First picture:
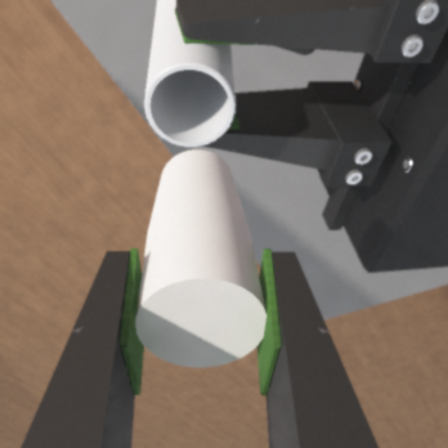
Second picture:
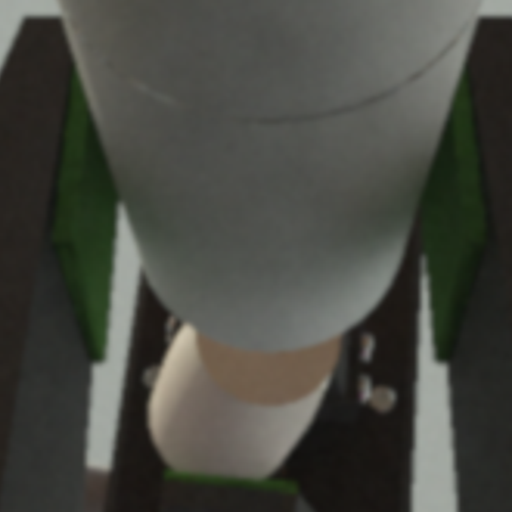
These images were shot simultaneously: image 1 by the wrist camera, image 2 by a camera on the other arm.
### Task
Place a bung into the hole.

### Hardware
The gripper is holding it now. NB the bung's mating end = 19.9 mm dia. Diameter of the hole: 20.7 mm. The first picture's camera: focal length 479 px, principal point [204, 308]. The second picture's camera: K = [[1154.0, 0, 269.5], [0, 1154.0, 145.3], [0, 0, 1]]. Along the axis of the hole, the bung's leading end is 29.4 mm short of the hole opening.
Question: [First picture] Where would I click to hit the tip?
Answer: [197, 183]

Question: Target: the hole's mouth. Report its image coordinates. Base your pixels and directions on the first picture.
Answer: [190, 108]

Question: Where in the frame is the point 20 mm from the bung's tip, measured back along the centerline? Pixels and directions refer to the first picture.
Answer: [198, 238]

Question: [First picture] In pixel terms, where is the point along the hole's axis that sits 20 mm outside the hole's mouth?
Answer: [188, 157]

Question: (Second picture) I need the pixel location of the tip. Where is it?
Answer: [268, 332]

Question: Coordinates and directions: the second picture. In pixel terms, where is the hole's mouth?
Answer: [269, 220]

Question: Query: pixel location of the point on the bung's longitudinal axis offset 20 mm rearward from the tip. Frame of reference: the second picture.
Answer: [244, 375]

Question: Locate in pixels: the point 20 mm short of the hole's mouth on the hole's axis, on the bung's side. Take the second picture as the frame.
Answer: [269, 289]

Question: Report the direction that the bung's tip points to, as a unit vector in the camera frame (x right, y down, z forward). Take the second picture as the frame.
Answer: [0.15, -0.41, -0.90]

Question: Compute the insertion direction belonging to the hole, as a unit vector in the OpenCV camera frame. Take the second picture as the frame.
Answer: [0.00, -0.41, -0.91]

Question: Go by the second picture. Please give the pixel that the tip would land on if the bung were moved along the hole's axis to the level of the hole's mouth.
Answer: [268, 242]

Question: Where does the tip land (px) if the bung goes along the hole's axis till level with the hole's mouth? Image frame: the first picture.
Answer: [198, 109]

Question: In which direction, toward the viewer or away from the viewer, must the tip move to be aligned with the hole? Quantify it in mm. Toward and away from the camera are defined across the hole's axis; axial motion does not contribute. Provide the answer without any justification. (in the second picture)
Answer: 2.0 mm away

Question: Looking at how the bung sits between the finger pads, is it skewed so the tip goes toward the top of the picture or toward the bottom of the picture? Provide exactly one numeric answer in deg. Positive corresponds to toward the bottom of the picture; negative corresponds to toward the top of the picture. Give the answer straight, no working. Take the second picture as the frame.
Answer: -1

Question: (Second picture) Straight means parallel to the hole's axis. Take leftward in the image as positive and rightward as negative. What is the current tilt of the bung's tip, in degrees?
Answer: -9°

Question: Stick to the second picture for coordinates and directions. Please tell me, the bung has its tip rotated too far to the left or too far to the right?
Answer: Too far to the right.
